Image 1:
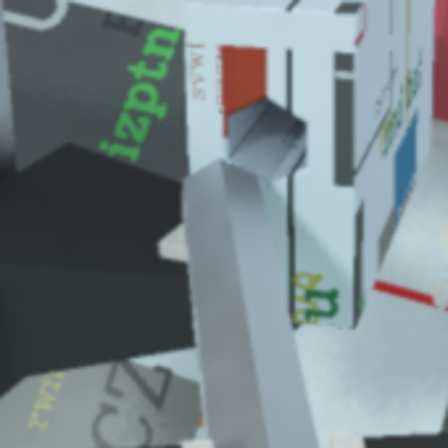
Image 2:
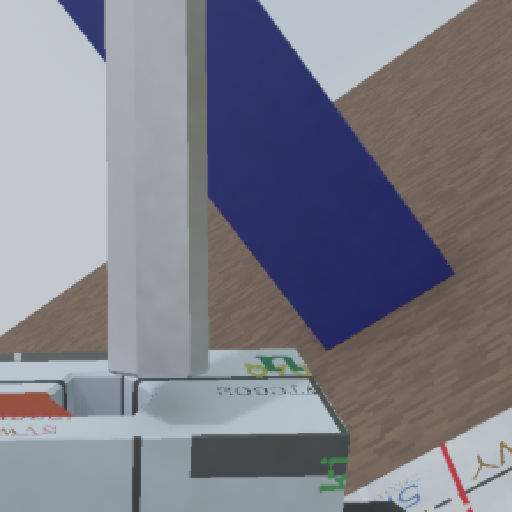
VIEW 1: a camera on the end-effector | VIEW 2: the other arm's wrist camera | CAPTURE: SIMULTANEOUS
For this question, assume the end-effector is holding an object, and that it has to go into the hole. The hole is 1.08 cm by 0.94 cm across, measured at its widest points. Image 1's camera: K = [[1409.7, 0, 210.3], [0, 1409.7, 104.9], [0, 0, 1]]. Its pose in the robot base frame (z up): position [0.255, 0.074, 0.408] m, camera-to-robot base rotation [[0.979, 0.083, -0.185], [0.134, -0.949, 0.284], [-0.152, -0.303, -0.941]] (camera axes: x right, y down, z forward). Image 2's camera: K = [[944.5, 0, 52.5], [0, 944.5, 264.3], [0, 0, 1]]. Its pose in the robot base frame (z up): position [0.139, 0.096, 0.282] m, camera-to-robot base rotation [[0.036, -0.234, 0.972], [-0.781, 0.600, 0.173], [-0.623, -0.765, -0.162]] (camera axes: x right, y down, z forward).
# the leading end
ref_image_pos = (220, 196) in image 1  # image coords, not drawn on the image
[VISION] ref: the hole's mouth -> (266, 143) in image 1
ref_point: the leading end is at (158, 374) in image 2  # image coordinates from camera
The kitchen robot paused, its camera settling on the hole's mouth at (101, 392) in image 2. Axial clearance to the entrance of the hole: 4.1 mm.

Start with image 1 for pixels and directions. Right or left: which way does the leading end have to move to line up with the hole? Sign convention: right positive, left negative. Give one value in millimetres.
4.2
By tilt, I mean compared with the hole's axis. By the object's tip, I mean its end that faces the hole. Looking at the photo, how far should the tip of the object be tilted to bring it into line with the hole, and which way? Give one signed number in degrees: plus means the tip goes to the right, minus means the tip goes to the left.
20°
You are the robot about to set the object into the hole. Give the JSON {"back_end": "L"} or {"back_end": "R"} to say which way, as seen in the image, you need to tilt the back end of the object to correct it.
{"back_end": "L"}
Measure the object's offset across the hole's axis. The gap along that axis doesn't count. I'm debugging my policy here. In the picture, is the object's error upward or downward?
Downward
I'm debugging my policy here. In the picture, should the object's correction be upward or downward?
Upward
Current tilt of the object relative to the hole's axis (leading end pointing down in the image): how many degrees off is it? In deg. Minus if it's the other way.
0
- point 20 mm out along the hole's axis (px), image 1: (216, 213)
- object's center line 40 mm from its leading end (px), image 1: (250, 383)
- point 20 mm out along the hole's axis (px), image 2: (101, 205)
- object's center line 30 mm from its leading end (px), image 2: (155, 68)
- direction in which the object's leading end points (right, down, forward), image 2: [0.01, 1.00, -0.03]
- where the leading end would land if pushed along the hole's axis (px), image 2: (157, 411)
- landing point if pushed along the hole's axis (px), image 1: (230, 182)
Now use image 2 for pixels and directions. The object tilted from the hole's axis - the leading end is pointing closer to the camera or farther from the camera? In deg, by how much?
closer, 20 degrees
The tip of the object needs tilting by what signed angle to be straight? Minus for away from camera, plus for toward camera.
-20°
